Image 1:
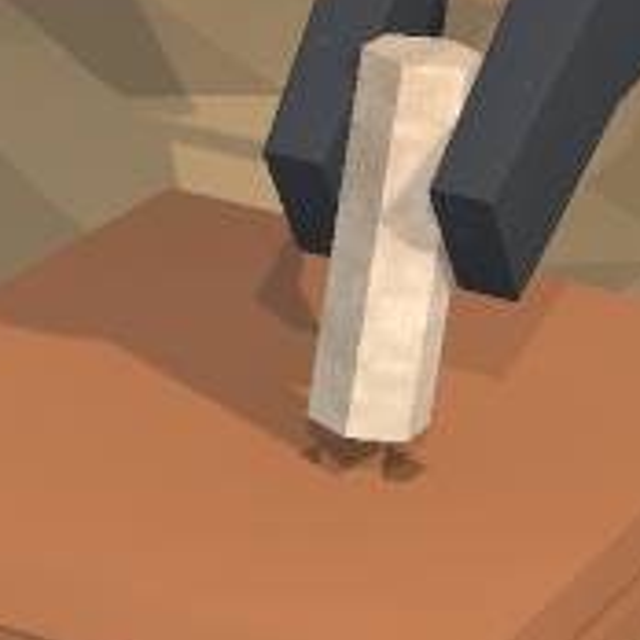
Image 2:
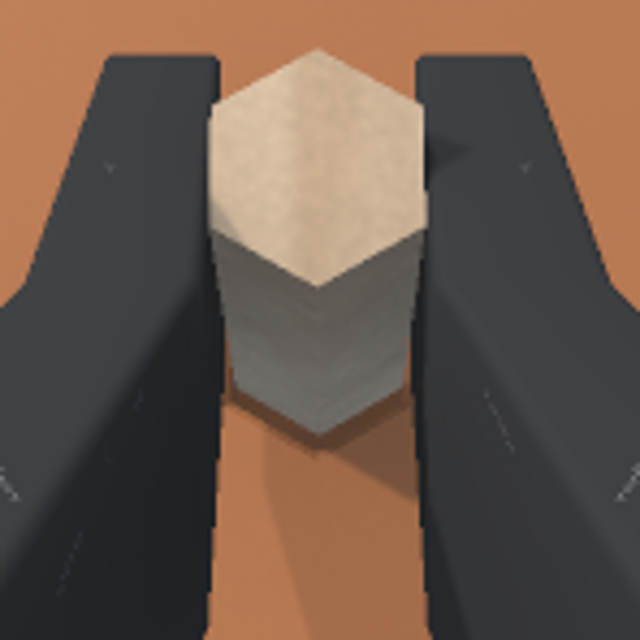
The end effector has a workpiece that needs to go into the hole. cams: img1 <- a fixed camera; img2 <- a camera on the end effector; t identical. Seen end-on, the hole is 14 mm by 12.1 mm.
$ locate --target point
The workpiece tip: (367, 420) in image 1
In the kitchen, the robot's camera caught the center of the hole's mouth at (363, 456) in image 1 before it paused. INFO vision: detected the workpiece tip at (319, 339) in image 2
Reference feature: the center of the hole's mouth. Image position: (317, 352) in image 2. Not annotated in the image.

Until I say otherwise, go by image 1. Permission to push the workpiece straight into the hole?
Yes. It's lined up and straight, so push it straight in.
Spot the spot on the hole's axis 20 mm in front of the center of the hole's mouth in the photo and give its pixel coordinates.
(389, 286)
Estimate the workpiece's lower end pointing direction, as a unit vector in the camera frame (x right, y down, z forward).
[-0.06, 0.93, 0.37]
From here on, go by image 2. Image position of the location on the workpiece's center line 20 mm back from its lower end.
(318, 268)
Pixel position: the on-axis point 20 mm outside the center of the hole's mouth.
(317, 285)
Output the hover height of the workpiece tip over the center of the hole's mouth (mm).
4.3
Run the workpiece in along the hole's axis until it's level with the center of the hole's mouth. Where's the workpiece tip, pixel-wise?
(319, 352)
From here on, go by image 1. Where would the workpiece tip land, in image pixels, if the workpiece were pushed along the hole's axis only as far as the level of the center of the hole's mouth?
(362, 456)
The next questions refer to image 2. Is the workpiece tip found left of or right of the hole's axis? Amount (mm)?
0.1 mm right
